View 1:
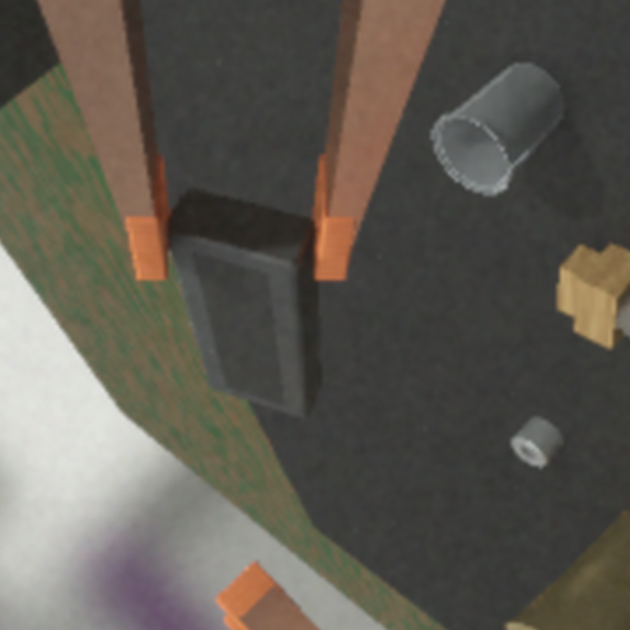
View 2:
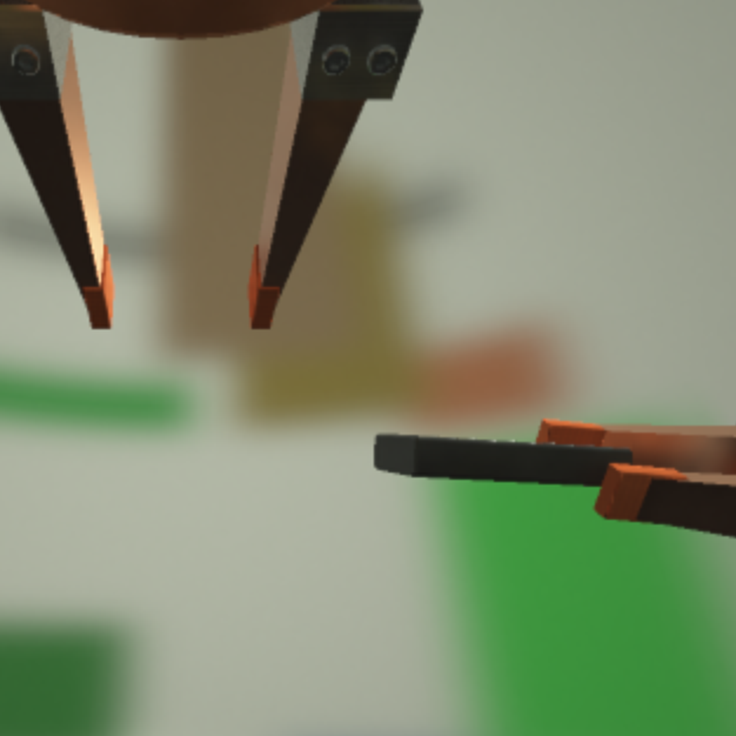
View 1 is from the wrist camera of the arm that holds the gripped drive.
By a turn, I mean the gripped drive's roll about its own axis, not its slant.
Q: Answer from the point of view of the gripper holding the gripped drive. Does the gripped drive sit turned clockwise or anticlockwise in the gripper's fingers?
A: clockwise
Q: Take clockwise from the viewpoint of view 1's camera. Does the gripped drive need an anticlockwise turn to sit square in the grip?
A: yes
